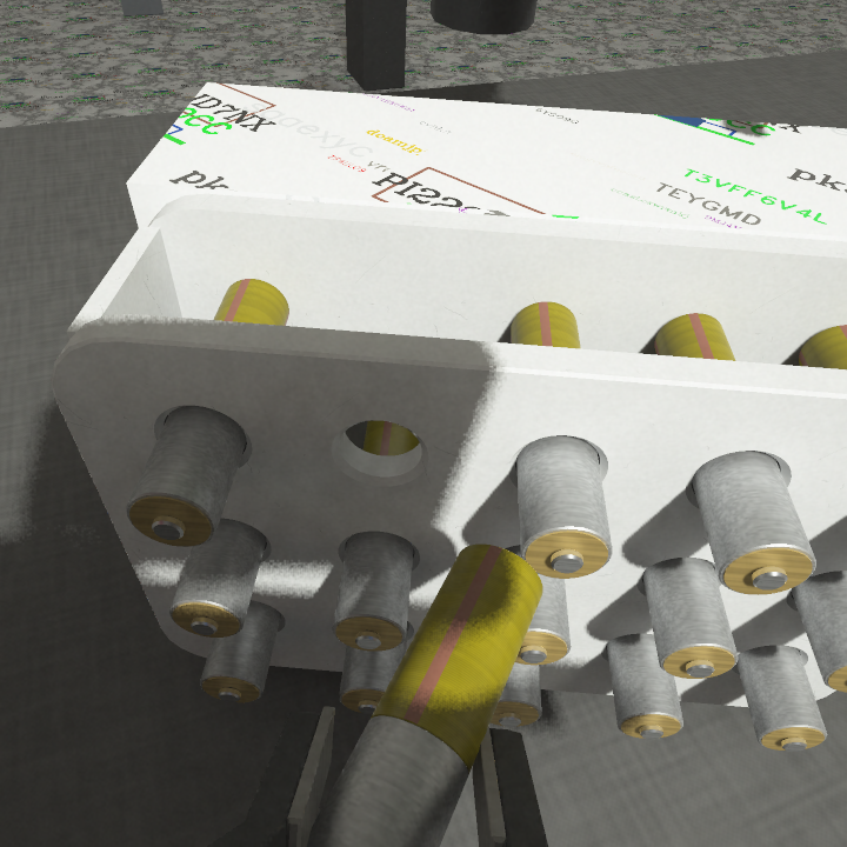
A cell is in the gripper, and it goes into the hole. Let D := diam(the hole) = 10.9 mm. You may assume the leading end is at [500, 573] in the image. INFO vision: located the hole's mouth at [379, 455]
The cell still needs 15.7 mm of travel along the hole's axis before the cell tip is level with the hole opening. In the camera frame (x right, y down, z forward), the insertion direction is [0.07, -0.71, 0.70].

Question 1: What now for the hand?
Tilt the cell's rear end 22° right, pivoting on its leading end. Move the cell 15.7 mm left and 1.7 mm closer to the camera. Then guide it straight in.
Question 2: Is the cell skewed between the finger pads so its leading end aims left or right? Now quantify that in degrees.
22° right
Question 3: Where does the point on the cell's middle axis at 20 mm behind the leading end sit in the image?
[426, 730]
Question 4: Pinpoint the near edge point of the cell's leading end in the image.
[505, 547]
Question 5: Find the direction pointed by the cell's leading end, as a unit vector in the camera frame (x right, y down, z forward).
[0.44, -0.62, 0.65]
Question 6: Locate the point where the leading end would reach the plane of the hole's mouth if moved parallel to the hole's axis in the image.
[498, 471]
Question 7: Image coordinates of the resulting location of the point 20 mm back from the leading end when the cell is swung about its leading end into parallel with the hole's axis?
[503, 754]
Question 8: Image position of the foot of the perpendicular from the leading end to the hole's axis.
[365, 555]
